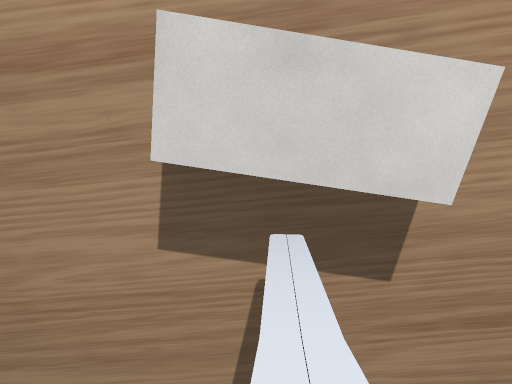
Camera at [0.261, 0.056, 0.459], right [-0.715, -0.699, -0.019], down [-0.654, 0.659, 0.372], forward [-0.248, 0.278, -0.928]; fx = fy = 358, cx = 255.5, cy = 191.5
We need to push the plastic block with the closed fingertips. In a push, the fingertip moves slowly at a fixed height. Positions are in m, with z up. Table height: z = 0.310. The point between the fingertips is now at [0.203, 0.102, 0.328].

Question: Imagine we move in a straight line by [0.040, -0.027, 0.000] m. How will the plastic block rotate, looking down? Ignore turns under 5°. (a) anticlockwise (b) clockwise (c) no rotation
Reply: b

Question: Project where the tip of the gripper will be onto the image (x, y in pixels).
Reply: [262, 124]

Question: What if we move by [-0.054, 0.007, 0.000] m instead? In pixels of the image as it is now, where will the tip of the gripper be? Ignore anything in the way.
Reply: [356, 321]
